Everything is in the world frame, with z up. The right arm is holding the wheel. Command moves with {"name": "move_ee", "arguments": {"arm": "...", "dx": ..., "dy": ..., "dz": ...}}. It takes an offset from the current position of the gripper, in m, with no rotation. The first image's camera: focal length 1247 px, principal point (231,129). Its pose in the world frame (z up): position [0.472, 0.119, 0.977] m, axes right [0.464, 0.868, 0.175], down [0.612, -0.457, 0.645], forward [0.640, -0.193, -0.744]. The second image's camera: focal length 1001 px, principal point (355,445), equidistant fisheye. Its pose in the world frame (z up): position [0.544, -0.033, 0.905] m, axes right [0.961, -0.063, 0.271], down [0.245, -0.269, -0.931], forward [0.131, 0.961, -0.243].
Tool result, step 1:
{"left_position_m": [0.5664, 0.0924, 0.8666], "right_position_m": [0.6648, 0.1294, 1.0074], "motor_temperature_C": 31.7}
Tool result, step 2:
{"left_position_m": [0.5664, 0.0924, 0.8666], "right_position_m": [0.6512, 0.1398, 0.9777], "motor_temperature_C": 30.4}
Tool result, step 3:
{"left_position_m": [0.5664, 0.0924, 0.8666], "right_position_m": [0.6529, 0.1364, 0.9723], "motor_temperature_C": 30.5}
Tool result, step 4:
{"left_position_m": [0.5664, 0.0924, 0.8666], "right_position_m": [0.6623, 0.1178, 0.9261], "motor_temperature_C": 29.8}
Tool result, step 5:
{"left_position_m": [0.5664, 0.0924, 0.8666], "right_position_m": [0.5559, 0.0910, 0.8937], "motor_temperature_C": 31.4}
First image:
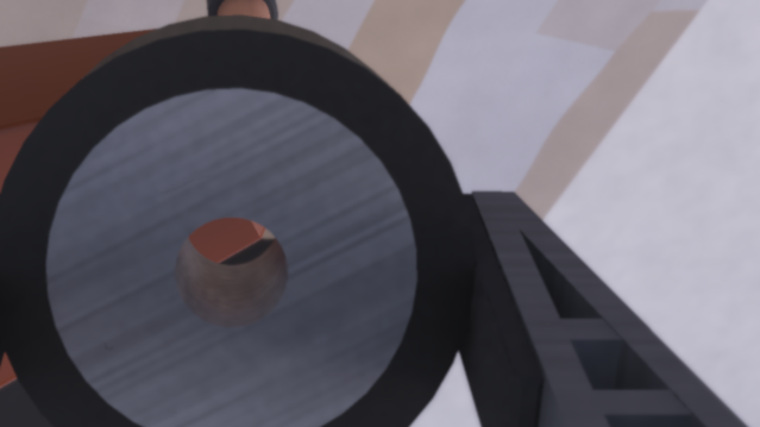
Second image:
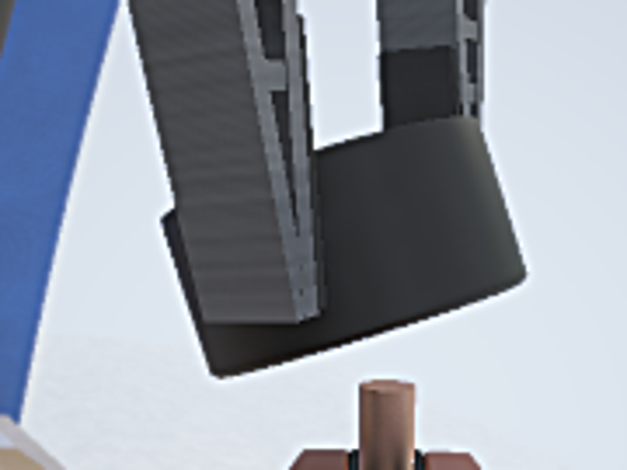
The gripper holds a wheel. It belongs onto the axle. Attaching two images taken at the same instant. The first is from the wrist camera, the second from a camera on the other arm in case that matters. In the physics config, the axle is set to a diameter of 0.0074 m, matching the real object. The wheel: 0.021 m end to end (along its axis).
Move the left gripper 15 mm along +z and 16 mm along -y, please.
{"name": "move_ee", "arguments": {"arm": "left", "dx": 0.0000, "dy": -0.0160, "dz": 0.0150}}

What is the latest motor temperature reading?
31.4 C

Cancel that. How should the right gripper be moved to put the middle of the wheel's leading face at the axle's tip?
{"name": "move_ee", "arguments": {"arm": "right", "dx": 0.0047, "dy": 0.0035, "dz": -0.0071}}
